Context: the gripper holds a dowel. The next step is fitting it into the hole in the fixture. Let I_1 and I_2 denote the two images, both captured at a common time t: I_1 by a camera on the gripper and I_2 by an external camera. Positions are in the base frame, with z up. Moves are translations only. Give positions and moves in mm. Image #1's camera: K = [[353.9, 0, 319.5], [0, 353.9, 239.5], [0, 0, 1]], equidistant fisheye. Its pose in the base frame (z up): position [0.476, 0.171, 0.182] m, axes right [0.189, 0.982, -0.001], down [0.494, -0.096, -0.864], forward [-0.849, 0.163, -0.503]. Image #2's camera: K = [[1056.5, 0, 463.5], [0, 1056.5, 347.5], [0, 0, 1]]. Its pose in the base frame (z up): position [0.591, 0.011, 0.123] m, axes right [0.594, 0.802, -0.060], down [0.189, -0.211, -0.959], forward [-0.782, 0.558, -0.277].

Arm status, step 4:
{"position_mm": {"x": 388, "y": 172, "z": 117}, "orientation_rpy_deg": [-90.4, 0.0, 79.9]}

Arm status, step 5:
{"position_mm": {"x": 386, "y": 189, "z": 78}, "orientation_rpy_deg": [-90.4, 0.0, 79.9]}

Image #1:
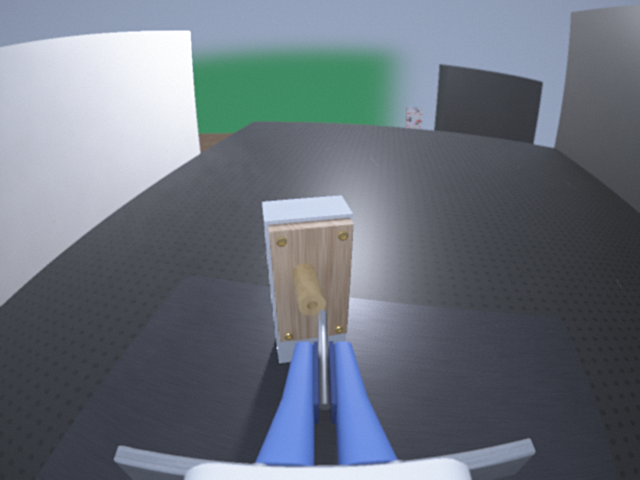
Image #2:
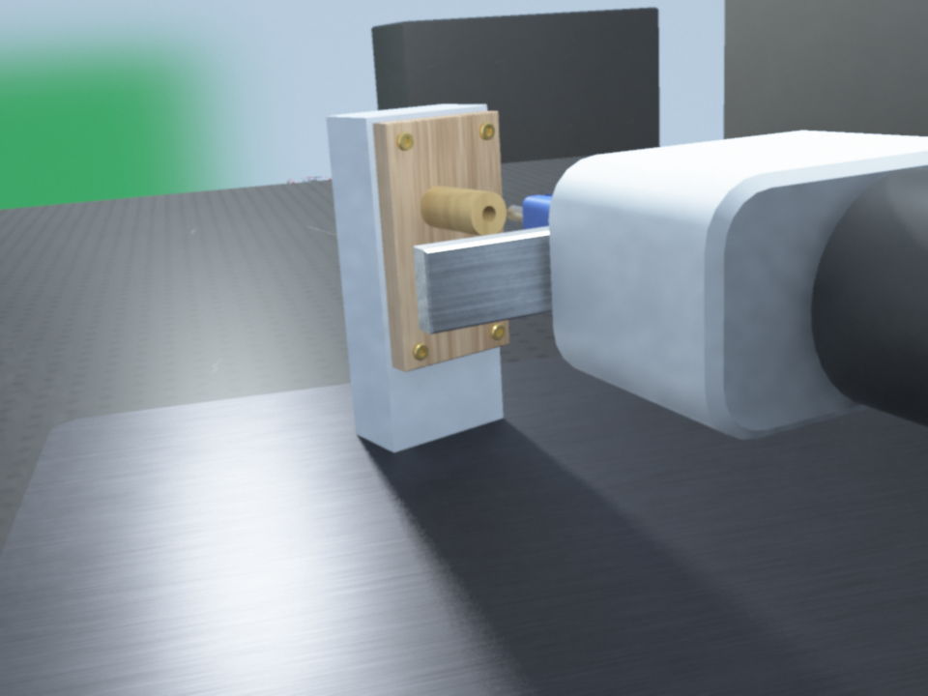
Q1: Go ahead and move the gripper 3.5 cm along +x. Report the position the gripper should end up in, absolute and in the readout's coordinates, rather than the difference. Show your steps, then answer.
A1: Now at {"x": 386, "y": 189, "z": 78}
Move by {"x": 35, "y": 0, "z": 0}
x: 386 + 35 = 421
y: 189 + 0 = 189
z: 78 + 0 = 78
Answer: {"x": 421, "y": 189, "z": 78}
